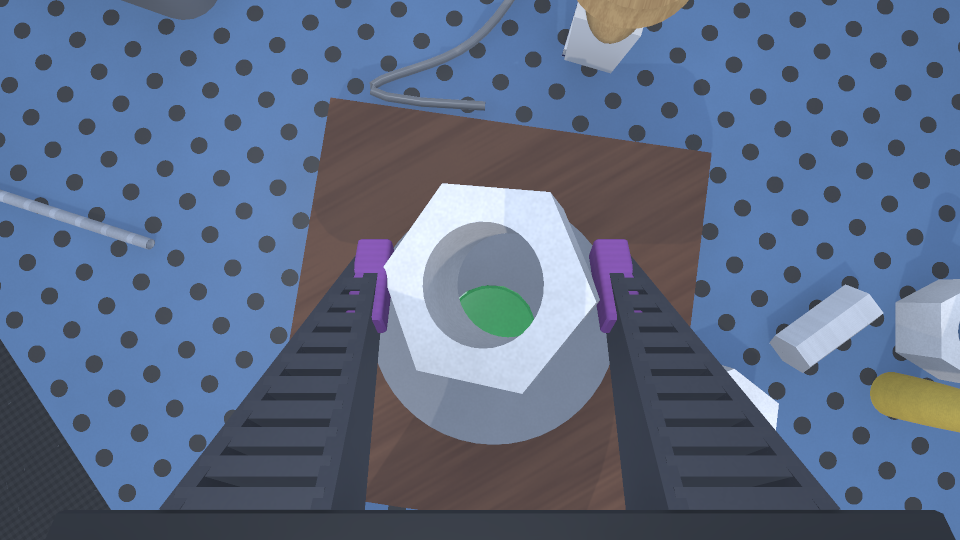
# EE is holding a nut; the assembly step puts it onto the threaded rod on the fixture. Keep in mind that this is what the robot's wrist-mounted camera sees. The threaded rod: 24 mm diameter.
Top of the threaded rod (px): (491, 330)
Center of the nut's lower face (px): (506, 285)
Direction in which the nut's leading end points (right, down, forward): [0.30, 0.03, 0.95]
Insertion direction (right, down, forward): [0.00, 0.05, 1.00]
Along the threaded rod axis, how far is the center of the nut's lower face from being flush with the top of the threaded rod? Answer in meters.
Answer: Hard to tell when looking along the axis: probably 0.0000 to 0.0120 m. A look from the side would settle it.
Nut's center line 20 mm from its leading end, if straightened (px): (512, 282)
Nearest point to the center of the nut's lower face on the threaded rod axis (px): (491, 333)
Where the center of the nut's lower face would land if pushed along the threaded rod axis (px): (504, 285)
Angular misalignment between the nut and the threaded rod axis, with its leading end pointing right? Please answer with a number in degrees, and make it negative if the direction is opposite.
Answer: +18
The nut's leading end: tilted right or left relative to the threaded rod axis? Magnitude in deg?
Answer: Right, 18 degrees
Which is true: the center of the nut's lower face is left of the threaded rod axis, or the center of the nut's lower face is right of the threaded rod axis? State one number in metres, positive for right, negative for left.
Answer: +0.0035
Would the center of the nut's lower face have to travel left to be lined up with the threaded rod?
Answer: Yes
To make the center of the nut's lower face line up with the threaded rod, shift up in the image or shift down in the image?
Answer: Down
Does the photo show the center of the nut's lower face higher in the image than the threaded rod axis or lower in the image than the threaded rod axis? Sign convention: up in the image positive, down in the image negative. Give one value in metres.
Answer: +0.0115
